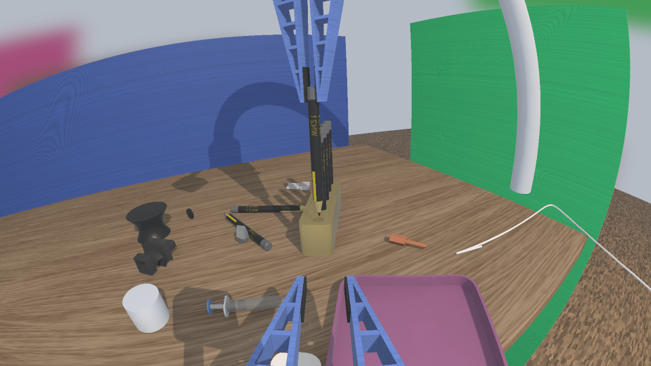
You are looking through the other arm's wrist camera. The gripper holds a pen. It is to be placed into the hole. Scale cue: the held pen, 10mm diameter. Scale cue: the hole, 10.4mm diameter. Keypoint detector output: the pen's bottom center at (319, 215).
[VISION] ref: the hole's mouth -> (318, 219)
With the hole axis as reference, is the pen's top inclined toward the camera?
no
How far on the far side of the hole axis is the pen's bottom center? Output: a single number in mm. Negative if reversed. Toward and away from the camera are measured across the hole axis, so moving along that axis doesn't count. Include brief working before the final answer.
Bottom at (319, 215), hole at (318, 219)
Gap along the axis ≈ 10.6 mm
Pushed straight in, it lands at (319, 225)
Its miss has a component of 6.1 px toward the camera
Scale that way ≈ 0.49 px/mm
Offset = 6.1 / 0.49 = 12.4 mm
=> -12.4
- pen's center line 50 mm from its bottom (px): (316, 164)
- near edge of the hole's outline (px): (318, 222)
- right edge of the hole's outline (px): (323, 219)
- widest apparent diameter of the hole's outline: 10 px
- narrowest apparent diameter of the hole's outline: 5 px
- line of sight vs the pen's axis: 65°
